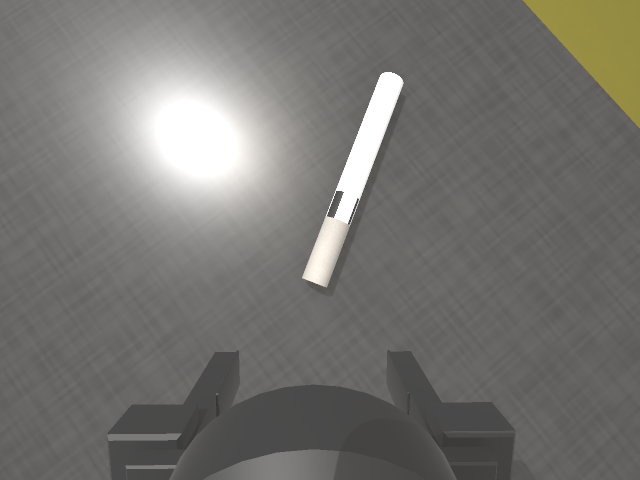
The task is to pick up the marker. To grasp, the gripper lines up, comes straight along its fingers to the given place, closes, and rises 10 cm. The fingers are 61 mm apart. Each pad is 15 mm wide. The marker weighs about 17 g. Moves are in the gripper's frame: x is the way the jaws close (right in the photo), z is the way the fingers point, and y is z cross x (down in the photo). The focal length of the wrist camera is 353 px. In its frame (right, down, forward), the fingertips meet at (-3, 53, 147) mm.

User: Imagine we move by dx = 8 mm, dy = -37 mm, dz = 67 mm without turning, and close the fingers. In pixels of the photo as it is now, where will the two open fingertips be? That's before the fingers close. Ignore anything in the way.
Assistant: (274, 250) and (378, 251)

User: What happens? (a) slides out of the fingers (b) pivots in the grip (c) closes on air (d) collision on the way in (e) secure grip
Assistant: a
